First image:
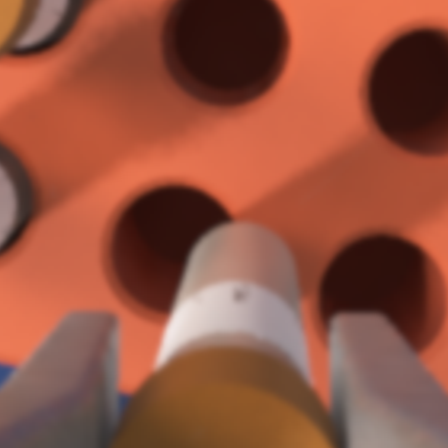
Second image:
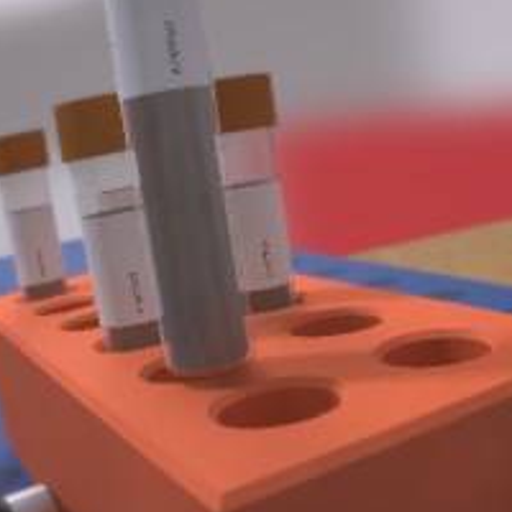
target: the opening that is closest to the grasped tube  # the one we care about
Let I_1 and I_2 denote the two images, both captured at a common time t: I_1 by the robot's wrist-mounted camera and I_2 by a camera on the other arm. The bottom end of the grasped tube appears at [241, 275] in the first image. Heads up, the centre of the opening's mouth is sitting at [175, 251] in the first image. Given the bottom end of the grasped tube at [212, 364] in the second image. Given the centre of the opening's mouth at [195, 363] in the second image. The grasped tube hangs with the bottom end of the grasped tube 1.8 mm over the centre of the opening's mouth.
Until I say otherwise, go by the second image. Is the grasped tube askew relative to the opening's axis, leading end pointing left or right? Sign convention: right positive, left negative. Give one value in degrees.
0
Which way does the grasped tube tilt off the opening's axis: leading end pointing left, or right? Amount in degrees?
0°
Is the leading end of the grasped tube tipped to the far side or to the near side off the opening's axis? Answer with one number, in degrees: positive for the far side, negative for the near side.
-1
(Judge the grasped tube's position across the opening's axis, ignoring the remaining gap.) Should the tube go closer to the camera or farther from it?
Farther
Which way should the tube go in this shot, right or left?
It should go left.
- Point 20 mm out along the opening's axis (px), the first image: [167, 281]
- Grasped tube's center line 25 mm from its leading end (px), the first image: [238, 315]
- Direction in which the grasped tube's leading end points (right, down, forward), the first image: [0.02, 0.04, 1.00]
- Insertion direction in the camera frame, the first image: [0.00, 0.02, 1.00]
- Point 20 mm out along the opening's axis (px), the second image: [174, 249]
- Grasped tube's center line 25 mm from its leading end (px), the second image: [185, 210]
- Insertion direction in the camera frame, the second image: [0.13, 0.94, 0.32]
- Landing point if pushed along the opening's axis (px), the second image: [214, 374]
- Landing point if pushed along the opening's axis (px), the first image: [241, 273]
